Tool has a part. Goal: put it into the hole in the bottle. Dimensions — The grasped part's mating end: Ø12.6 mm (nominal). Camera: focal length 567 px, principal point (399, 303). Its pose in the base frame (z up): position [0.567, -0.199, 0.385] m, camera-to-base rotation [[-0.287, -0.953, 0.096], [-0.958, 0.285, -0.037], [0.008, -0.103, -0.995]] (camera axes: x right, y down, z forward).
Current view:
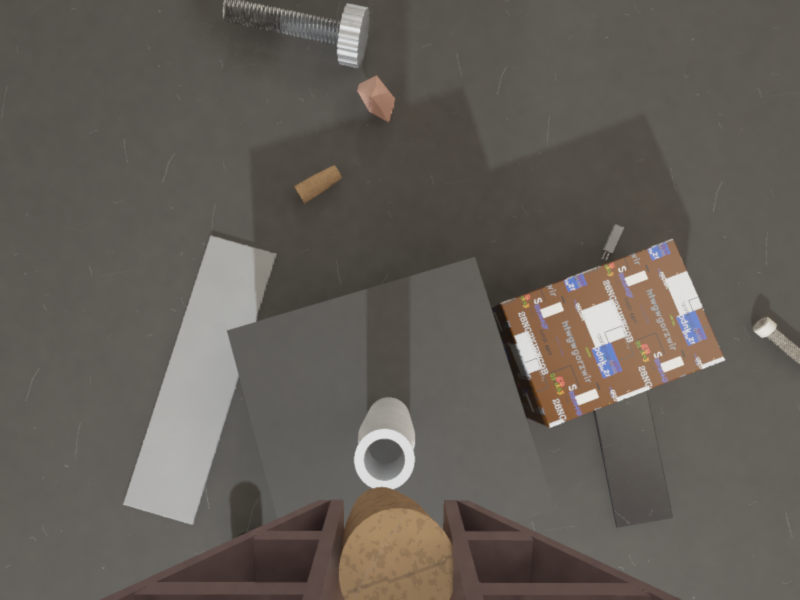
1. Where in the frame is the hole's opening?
(384, 459)
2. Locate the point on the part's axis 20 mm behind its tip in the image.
(390, 546)
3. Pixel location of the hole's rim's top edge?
(384, 438)
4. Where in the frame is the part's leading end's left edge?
(350, 518)
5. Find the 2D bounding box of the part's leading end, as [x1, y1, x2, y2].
[350, 486, 410, 549]
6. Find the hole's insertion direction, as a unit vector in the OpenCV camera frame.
[-0.01, 0.10, 0.99]
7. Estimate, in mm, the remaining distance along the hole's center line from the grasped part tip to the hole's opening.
Unclear when looking along the axis: probably 76 to 96 mm. A side view would settle it.
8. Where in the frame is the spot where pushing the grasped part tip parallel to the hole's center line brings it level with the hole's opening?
(387, 443)
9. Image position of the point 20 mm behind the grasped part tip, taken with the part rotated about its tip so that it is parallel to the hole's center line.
(377, 559)
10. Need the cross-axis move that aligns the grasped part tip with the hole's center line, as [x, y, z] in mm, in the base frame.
[-4.5, 2.3, 0.0]
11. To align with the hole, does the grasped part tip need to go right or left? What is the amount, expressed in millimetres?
Left, 0.9 mm
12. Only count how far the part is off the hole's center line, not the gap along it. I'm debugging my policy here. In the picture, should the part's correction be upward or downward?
Downward
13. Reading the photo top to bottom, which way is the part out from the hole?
Toward the top
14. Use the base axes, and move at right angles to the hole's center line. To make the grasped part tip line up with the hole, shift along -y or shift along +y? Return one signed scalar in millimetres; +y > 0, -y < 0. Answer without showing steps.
2.3
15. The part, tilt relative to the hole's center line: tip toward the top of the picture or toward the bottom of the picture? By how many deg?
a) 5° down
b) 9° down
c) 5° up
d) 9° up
a
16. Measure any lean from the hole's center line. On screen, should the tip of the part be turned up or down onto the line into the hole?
up
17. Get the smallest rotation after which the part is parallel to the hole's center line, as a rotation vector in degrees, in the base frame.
[-6, -3, 0]
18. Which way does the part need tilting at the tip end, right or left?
Right
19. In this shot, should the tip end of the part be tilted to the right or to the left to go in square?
It should be tilted to the right.
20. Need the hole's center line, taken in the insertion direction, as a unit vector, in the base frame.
[0.00, 0.00, -1.00]
